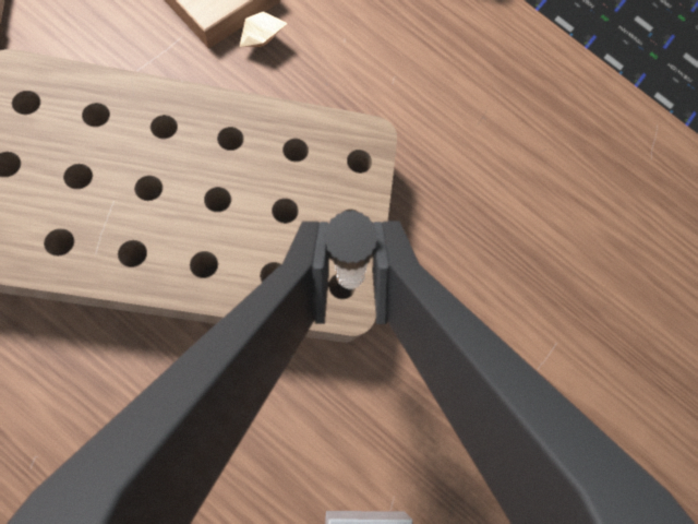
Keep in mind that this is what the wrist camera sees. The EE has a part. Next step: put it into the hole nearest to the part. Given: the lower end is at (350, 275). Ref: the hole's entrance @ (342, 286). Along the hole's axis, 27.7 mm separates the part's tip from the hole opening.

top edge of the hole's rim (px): (342, 272)
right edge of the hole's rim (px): (355, 286)
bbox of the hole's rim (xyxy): [328, 272, 355, 299]
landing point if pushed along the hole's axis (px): (341, 291)
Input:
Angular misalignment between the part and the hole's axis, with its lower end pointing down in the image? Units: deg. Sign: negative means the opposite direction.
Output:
-4
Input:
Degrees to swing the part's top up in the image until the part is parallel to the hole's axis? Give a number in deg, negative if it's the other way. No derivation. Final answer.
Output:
4
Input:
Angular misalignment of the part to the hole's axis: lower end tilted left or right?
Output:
right
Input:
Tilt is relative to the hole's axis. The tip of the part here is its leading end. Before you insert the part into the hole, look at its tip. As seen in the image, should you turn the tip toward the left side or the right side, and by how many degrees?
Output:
The left side, 7 degrees
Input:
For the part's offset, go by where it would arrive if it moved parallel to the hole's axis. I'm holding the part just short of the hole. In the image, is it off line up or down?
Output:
down
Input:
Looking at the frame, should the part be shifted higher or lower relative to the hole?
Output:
Higher
